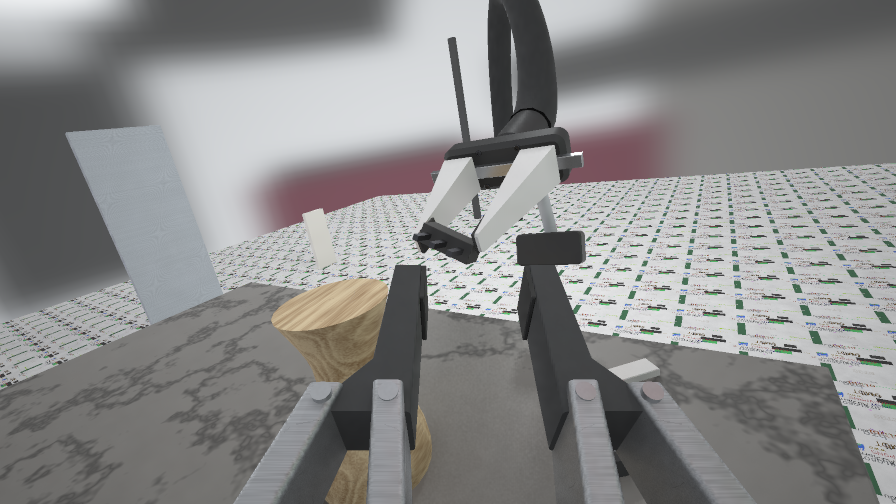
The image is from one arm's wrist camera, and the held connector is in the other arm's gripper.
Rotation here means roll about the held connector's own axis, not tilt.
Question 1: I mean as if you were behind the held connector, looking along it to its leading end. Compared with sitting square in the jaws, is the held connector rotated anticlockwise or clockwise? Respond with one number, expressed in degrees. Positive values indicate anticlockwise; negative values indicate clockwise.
24.5
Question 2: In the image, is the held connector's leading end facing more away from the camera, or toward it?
toward
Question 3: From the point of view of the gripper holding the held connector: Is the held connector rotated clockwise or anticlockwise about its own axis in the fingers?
anticlockwise
